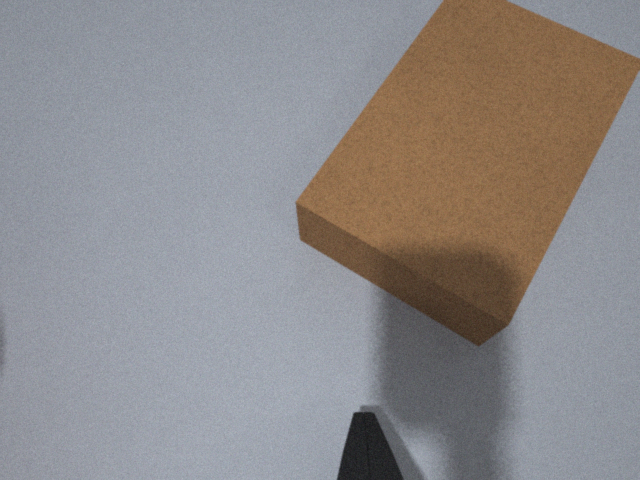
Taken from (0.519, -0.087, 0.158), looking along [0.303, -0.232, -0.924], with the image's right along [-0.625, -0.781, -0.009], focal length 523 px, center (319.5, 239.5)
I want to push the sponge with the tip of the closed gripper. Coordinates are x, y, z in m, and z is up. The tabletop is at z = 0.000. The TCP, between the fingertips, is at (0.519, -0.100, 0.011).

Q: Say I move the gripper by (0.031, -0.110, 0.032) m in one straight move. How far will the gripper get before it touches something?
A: About 0.037 m
